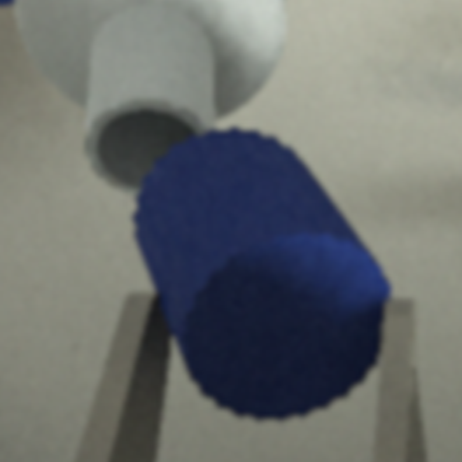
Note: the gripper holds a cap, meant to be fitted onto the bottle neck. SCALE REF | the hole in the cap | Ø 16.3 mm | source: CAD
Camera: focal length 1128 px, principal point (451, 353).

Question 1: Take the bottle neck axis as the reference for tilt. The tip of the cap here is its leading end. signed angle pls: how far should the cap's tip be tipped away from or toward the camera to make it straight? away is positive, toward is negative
-16°

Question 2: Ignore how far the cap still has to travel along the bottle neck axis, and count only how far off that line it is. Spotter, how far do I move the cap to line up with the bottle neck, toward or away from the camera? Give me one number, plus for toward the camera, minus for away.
-3.7 mm

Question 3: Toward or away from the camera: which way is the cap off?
Toward the camera

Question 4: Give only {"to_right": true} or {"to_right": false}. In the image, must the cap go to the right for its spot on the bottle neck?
{"to_right": false}

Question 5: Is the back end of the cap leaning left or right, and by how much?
Right, 12°

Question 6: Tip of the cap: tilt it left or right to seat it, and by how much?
Right by 12°

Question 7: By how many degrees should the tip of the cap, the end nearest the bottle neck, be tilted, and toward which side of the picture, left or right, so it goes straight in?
12° to the right
